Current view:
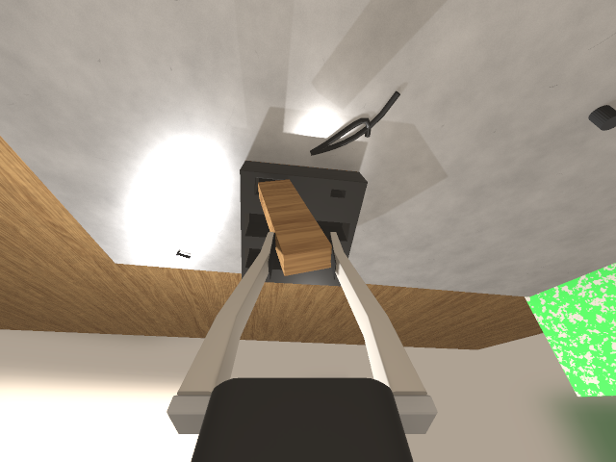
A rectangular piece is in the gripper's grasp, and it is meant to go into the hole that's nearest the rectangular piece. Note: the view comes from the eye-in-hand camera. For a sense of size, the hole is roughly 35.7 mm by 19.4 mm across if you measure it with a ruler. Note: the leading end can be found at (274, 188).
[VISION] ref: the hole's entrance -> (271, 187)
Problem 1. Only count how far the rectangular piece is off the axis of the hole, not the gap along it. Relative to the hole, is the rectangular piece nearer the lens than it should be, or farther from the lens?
Nearer
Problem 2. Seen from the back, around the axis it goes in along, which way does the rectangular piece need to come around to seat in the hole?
Clockwise
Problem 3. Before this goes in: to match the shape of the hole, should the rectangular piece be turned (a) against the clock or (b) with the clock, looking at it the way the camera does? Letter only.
b
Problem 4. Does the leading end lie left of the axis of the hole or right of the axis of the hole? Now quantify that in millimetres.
3.6 mm right
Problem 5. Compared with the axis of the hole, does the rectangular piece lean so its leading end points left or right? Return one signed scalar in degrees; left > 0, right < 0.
+14
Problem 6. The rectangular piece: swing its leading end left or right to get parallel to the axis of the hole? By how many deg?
14° right
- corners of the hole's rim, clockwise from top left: (255, 177), (287, 180), (285, 196), (255, 194)
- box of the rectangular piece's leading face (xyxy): [257, 179, 289, 198]
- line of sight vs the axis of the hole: 20°
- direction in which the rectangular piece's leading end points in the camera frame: [-0.27, -0.55, 0.79]
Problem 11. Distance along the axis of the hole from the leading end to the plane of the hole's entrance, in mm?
Unclear at this size: roughly 4 to 35 mm. A closer look would settle it.
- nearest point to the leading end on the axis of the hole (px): (270, 191)
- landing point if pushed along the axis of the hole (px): (274, 185)
